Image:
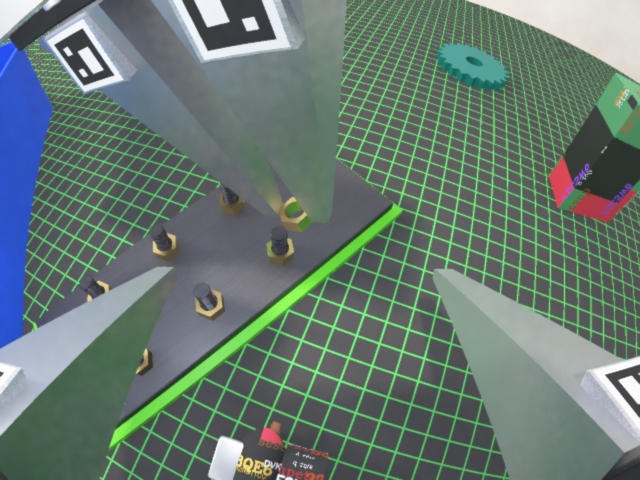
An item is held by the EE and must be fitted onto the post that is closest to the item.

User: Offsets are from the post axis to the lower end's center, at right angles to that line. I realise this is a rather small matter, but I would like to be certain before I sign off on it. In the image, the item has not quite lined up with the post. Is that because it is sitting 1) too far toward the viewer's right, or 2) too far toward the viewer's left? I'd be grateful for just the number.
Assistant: 1
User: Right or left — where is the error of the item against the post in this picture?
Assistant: Right
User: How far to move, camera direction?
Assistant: 2.0 mm away from the camera.
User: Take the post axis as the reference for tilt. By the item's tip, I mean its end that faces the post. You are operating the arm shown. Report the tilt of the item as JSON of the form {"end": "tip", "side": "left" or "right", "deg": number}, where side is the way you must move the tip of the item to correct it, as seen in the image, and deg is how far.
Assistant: {"end": "tip", "side": "left", "deg": 16.7}
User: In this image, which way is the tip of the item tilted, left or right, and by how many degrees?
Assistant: Right, 16.7 degrees
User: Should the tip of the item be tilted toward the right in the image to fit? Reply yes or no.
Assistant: no
